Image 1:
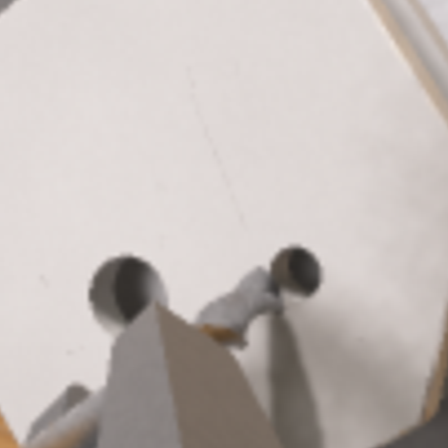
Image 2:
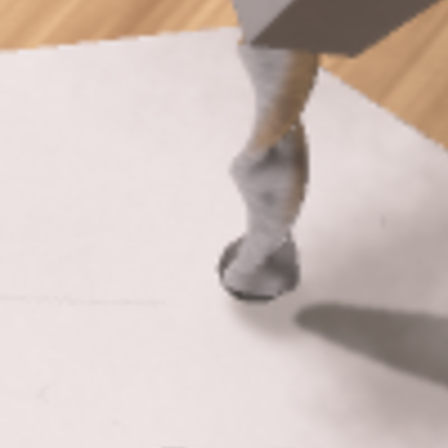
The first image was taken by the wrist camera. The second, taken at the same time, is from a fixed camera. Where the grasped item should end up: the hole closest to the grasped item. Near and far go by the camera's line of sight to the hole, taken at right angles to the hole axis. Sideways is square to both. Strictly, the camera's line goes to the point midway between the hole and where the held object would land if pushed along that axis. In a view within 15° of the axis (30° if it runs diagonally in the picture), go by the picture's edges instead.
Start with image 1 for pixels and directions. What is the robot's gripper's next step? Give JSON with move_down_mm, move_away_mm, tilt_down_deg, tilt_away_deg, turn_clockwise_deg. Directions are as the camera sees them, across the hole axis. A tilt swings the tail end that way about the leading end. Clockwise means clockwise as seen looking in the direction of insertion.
{"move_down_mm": -0.5, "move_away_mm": -2.2, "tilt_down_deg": -6, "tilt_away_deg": 3, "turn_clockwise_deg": 0}
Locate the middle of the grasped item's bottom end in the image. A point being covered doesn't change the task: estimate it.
(268,290)
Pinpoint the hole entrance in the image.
(295,273)
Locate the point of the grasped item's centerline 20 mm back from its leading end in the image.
(202,346)
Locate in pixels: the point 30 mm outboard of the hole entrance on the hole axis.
(161,330)
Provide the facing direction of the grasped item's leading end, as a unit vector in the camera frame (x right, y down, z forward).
[0.36, -0.23, 0.91]
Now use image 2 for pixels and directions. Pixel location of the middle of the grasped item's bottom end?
(260,280)
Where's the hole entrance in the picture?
(257,267)
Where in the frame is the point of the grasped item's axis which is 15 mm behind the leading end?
(270,147)
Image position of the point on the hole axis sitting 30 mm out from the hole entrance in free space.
(223,7)
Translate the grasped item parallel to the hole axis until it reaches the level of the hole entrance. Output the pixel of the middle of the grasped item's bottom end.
(262,298)
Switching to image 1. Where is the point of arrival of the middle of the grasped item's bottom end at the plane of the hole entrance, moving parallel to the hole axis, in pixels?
(277,286)
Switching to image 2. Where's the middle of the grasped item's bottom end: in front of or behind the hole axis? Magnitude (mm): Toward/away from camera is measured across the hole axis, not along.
2.3 mm in front
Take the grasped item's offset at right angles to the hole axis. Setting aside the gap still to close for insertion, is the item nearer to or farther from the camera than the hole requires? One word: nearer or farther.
nearer
